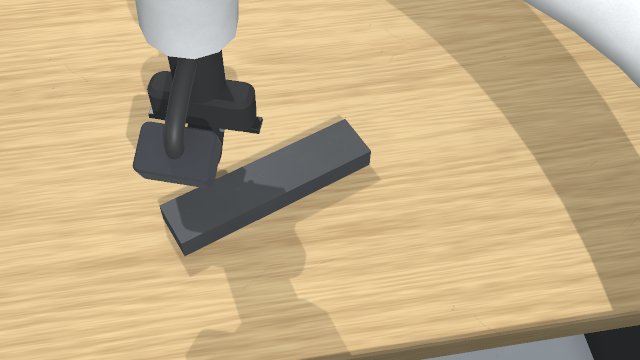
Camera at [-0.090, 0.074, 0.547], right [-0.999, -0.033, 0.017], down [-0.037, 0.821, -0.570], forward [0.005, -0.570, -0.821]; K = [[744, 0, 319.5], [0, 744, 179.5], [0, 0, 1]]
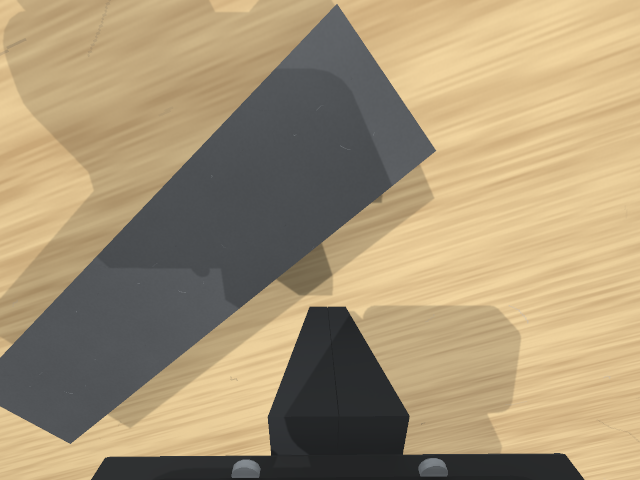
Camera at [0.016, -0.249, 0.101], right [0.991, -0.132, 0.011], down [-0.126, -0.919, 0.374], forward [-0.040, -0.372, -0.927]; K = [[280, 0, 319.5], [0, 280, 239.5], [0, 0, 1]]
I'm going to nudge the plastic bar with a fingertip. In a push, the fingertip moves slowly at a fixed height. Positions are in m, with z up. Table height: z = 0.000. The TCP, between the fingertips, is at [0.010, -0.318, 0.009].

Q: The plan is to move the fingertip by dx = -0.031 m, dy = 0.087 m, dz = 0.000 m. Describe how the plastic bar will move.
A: It slides, and turns counterclockwise by about 35° (seen from above).

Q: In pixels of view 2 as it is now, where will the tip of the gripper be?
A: [183, 75]

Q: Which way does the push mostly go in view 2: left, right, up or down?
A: up
